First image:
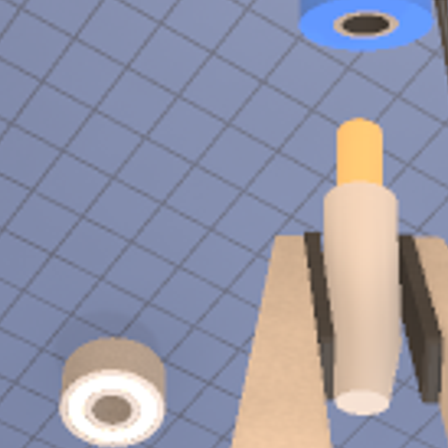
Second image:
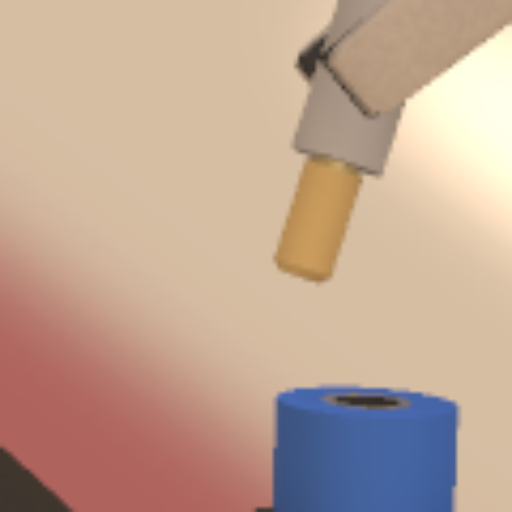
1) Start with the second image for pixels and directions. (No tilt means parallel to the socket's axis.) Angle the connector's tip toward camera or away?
away

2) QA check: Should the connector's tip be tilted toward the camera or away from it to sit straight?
The tip should be tilted 7° away from the camera.

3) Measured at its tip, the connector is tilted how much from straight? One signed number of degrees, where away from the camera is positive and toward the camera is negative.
-7°

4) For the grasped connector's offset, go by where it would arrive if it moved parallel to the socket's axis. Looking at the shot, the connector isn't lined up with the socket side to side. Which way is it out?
Left

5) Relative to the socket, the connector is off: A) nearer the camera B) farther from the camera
A

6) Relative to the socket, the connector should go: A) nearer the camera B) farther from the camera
B

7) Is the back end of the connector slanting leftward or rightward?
It slants rightward.

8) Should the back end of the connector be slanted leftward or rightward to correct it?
It should be slanted leftward.
